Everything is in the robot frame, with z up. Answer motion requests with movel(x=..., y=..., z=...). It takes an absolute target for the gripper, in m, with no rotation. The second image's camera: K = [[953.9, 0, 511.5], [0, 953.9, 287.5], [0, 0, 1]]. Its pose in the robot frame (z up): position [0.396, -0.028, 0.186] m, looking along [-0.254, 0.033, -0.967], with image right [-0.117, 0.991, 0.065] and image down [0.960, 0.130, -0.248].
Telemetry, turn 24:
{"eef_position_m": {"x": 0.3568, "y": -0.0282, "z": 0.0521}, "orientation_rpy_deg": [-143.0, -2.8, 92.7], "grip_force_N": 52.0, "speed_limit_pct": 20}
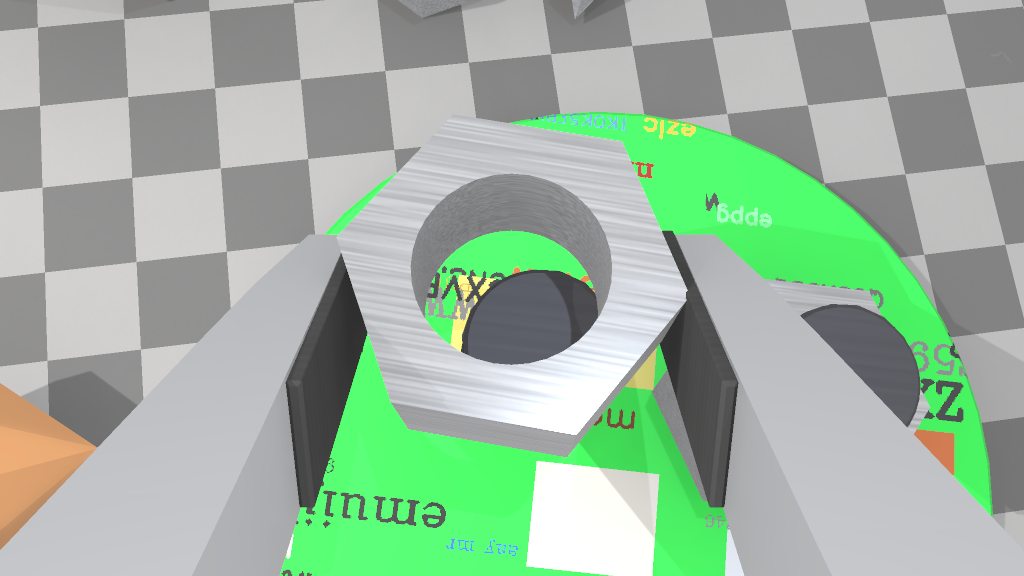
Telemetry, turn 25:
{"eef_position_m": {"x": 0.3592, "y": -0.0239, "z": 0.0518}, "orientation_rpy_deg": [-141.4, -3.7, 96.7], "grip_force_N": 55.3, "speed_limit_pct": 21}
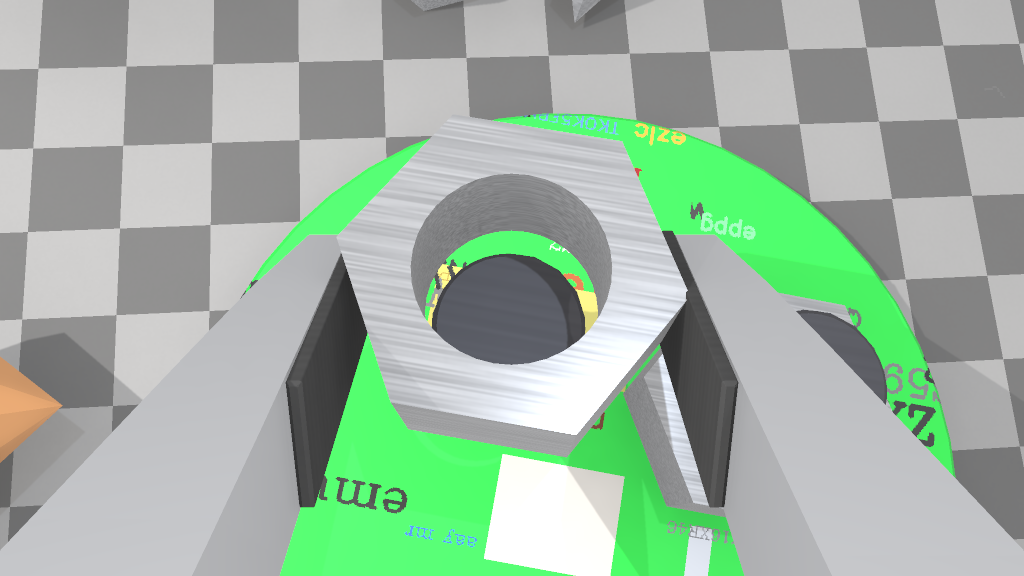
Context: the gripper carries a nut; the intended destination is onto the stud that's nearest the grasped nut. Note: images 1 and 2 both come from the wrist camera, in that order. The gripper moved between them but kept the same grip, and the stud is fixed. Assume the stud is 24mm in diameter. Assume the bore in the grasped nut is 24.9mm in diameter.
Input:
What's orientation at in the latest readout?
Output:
[-141.4, -3.7, 96.7]

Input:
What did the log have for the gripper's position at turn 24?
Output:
{"x": 0.3568, "y": -0.0282, "z": 0.0521}

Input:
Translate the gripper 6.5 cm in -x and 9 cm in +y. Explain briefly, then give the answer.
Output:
Now at {"x": 0.3592, "y": -0.0239, "z": 0.0518}
Move by {"x": -0.0650, "y": 0.0900, "z": 0.0000}
x: 0.3592 - 0.0650 = 0.2942
y: -0.0239 + 0.0900 = 0.0661
z: 0.0518 + 0.0000 = 0.0518
=> movel(x=0.2942, y=0.0661, z=0.0518)

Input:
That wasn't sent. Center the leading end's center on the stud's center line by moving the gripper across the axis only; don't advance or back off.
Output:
movel(x=0.3601, y=-0.0237, z=0.0518)
